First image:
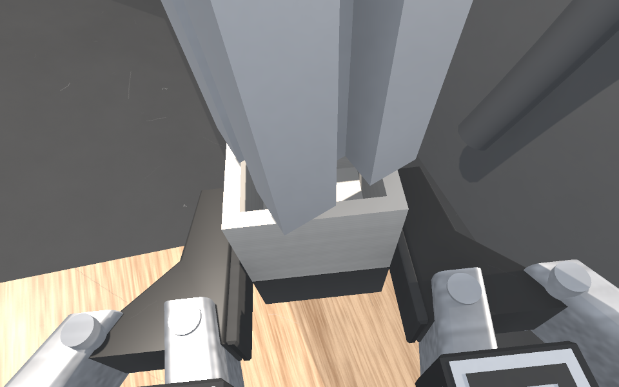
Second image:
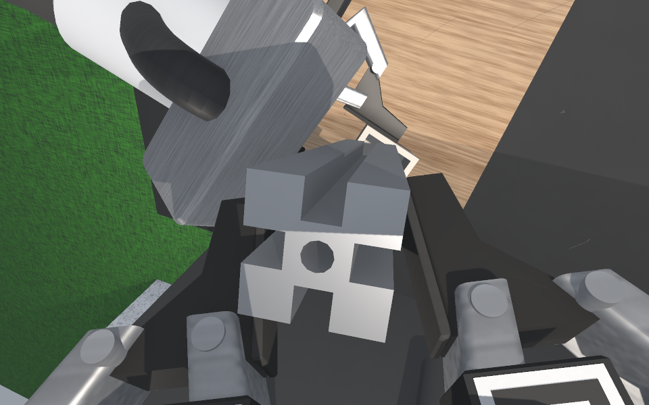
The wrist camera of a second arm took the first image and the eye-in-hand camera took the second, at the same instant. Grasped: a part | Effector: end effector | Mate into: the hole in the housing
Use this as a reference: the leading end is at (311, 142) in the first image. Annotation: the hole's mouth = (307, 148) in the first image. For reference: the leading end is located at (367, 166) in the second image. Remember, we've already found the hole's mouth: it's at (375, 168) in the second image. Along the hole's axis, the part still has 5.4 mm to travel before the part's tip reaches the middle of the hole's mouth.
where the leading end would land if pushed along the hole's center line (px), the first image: (313, 166)

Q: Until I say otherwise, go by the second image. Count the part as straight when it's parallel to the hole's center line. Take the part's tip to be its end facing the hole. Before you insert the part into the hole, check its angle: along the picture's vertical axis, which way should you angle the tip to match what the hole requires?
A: Up

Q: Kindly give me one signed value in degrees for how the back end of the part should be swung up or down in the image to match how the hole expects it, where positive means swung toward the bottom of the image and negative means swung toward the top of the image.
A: +2°
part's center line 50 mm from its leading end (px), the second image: (356, 185)

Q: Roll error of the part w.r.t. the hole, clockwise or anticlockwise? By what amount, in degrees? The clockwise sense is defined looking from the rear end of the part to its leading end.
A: anticlockwise, 26 deg

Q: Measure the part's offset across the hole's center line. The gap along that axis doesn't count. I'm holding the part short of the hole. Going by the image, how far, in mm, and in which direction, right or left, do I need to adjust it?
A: 3.6 mm, right

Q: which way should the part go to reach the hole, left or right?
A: right

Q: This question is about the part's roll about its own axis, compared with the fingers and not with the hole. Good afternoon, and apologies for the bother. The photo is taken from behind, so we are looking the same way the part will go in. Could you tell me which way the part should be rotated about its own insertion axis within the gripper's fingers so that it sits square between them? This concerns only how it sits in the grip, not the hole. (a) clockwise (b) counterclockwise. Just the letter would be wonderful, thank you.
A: b

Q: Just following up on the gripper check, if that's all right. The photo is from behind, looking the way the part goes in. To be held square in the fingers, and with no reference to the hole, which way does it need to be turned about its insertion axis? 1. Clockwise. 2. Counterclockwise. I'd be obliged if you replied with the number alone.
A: 2
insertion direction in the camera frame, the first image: [0.06, 0.55, 0.83]
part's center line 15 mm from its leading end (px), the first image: (304, 51)
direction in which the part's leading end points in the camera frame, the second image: [0.17, -0.20, 0.96]
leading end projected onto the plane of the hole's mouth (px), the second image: (367, 164)
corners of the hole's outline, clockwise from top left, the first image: (242, 109), (361, 96), (387, 196), (239, 212)

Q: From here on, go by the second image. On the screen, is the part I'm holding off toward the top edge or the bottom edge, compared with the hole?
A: top
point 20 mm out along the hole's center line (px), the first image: (293, 28)

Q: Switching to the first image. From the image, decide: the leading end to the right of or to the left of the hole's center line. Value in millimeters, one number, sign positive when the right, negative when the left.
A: 0.8

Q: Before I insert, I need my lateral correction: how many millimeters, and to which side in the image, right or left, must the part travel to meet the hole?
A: 0.8 mm, left
